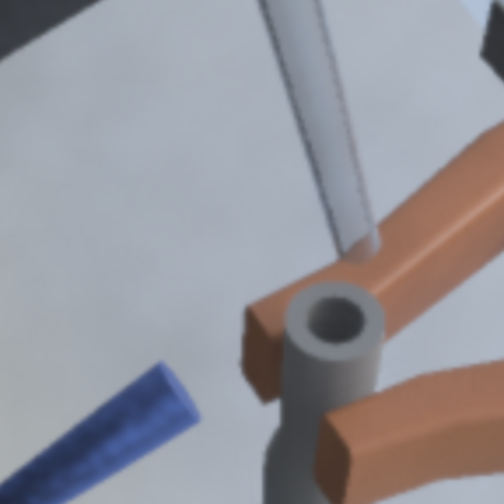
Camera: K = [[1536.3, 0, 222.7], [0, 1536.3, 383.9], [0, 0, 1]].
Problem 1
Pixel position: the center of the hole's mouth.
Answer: (335, 320)

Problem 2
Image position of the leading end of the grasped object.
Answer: (357, 243)

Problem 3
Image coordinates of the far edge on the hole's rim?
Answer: (337, 296)

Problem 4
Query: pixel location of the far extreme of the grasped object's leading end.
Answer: (358, 222)

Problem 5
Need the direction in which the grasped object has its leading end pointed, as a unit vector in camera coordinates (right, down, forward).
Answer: [0.19, 0.29, 0.94]

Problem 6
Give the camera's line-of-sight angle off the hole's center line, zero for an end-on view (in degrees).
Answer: 38

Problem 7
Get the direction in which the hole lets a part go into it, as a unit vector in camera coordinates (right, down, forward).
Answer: [0.00, 0.58, 0.81]

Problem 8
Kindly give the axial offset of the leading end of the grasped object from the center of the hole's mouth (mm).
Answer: 19.9

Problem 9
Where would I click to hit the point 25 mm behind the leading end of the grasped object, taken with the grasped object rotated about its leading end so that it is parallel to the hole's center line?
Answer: (370, 121)

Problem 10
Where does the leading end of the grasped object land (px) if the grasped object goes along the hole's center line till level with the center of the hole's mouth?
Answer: (348, 326)

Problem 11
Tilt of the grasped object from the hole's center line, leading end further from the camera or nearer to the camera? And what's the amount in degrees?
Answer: 19° further

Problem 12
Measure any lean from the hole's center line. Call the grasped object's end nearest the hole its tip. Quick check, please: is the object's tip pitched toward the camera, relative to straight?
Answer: No

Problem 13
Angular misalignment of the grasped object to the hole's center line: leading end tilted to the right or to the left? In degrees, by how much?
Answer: 8° right

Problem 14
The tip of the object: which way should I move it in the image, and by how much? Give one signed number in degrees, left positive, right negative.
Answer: 8°
